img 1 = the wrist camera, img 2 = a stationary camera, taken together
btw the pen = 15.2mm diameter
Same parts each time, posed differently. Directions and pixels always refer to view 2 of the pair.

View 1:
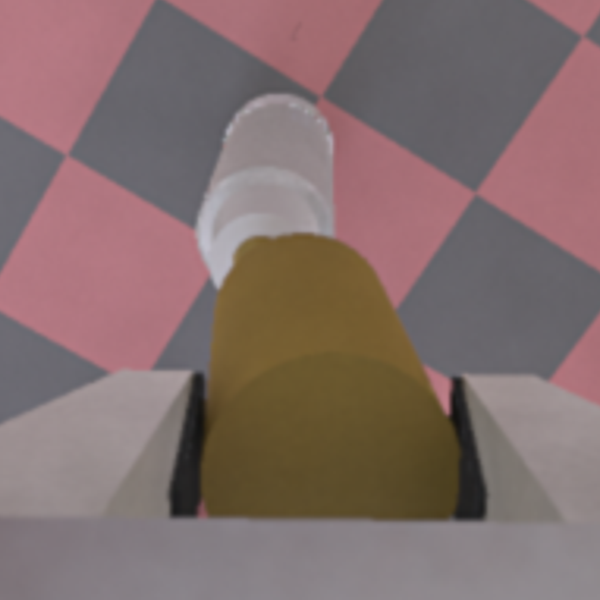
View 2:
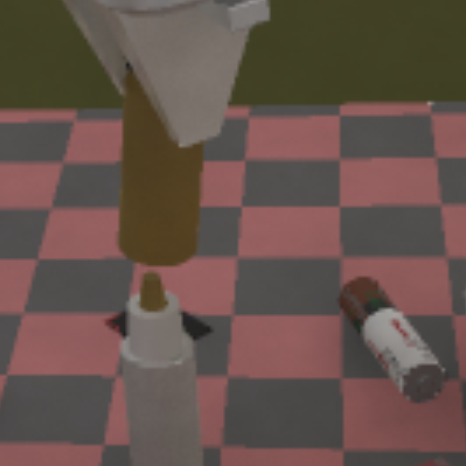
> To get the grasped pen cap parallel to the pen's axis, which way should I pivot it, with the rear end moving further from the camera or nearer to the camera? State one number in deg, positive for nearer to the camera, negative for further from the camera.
-1
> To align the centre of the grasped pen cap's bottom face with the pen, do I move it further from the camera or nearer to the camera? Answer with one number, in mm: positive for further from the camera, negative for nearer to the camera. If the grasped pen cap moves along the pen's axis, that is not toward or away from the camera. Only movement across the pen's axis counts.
5.2
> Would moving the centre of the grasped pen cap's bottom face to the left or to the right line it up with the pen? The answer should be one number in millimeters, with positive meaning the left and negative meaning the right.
2.4
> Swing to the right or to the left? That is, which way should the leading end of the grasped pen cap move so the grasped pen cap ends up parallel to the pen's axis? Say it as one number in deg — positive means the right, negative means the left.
7
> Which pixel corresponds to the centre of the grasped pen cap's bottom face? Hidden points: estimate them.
(157, 245)
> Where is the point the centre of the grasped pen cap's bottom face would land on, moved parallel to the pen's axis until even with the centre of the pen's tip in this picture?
(161, 286)
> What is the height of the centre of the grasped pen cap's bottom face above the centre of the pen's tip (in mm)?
12.3 mm

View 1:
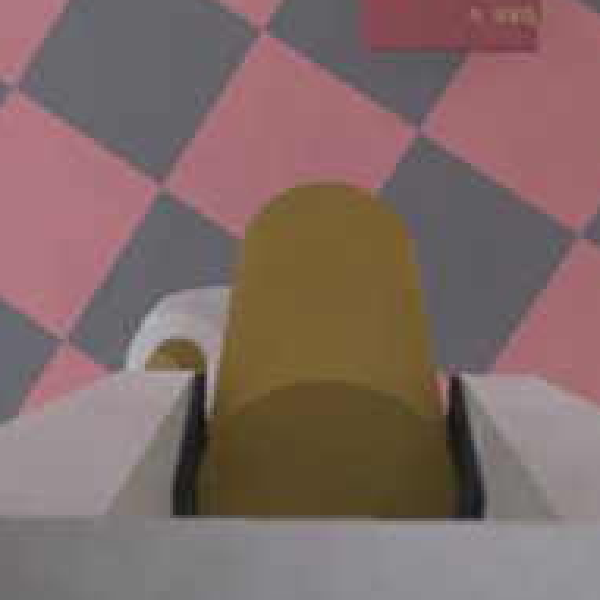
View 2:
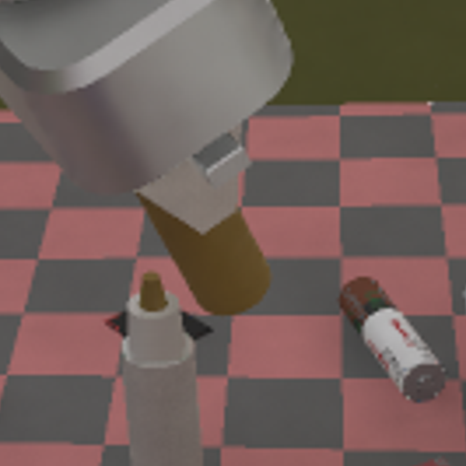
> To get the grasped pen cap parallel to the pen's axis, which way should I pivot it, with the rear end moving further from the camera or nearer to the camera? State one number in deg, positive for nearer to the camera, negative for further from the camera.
-17
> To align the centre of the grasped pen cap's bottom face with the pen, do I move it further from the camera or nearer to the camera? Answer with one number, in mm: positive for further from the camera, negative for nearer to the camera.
12.4
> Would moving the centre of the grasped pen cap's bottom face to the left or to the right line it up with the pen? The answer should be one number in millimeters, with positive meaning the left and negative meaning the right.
20.8
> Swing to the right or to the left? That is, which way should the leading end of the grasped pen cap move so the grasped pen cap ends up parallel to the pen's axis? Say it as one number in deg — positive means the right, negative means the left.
-17
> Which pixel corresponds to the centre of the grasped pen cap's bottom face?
(232, 284)
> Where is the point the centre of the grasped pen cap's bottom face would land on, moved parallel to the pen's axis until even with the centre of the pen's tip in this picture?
(233, 298)
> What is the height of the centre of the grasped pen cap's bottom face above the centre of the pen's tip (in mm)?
4.2 mm

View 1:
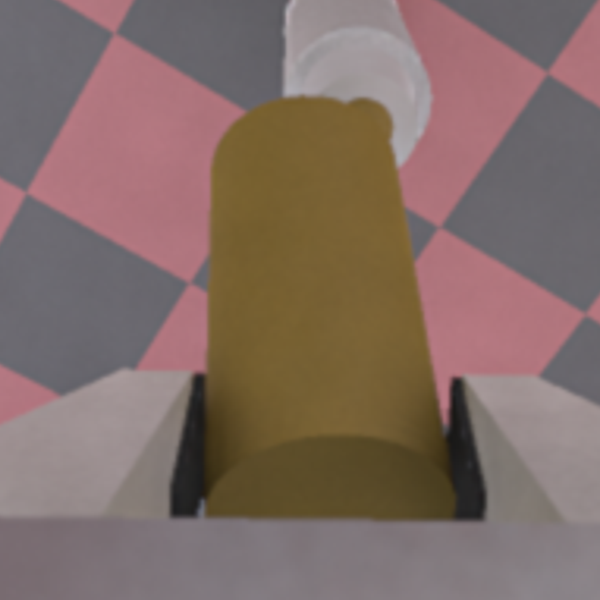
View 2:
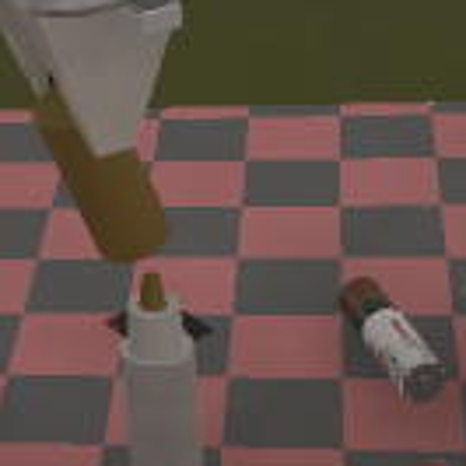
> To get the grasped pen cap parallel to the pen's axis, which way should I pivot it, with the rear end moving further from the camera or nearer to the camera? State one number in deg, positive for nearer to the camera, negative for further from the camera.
-10
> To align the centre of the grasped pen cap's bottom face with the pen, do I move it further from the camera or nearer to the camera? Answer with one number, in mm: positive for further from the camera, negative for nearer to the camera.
-6.5
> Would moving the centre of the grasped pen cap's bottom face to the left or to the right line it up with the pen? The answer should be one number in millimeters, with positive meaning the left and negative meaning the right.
-3.4
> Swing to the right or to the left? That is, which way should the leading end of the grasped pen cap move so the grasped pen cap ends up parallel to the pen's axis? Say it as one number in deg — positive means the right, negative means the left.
-16
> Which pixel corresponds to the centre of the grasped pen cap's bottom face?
(134, 236)
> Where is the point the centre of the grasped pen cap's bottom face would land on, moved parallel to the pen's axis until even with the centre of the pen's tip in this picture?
(136, 264)
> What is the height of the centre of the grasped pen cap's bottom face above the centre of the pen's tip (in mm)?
8.5 mm
